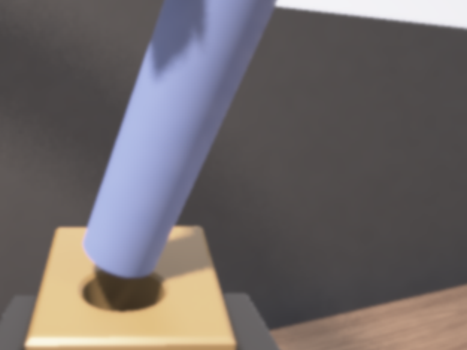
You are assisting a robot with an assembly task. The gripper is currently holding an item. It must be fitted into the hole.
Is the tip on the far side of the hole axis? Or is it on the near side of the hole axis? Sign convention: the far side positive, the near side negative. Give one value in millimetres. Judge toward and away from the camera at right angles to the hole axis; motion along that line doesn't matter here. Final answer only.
4.6
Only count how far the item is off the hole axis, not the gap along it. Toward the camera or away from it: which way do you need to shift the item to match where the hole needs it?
Toward
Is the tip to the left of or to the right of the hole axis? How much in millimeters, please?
Left, 0.4 mm
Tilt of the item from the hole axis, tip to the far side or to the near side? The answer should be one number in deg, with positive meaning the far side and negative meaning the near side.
10
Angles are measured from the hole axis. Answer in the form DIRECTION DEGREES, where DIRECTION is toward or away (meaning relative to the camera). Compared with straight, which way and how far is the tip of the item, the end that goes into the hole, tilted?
away 10
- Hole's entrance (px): (123, 287)
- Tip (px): (120, 251)
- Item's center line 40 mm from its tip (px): (215, 11)
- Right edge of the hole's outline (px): (164, 287)
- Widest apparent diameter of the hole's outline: 83 px
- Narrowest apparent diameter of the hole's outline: 42 px
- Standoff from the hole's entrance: 4.6 mm
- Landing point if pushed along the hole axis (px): (120, 274)
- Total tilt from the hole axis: 21°
